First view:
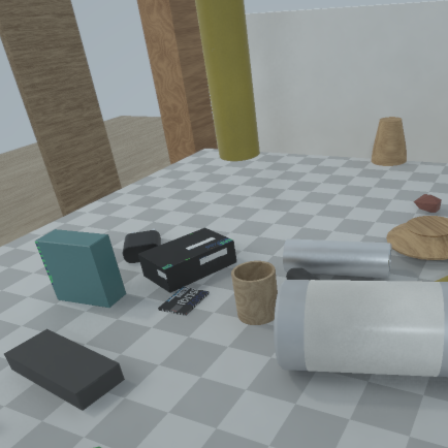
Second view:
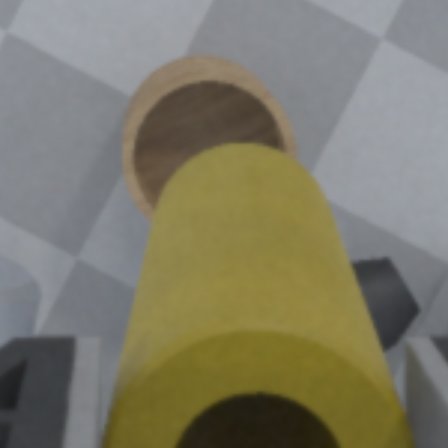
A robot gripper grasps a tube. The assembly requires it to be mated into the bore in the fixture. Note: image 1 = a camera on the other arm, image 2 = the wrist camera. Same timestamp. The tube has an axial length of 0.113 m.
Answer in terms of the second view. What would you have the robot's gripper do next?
Tilt the tube's back end 3 deg to the right, pivoting on its leading end. Move the tube 1.3 mm to the left and 0.7 mm toward the top of the picture. Then slide it straight in.

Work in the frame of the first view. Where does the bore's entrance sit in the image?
(253, 271)

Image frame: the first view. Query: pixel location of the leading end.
(239, 154)

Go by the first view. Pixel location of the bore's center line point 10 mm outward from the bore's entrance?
(251, 257)

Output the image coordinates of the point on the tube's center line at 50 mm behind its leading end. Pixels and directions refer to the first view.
(227, 57)

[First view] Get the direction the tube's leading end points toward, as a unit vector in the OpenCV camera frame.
[0.06, 0.81, 0.59]

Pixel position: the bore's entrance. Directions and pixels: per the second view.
(209, 157)

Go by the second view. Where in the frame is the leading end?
(242, 233)

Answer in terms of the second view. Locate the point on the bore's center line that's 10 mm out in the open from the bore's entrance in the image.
(211, 164)

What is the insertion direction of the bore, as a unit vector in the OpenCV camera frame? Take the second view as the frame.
[0.00, 0.00, 1.00]

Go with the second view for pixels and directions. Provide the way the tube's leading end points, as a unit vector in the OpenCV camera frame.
[0.05, 0.00, 1.00]

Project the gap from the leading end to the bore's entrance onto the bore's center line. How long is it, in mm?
76.0 mm

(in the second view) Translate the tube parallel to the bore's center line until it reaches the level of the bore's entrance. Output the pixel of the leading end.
(217, 161)

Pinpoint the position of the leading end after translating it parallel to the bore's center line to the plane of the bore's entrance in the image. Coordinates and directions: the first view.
(254, 270)

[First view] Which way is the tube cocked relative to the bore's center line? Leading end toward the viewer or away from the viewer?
Away

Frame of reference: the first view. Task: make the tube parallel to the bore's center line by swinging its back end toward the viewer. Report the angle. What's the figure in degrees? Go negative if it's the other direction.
-3
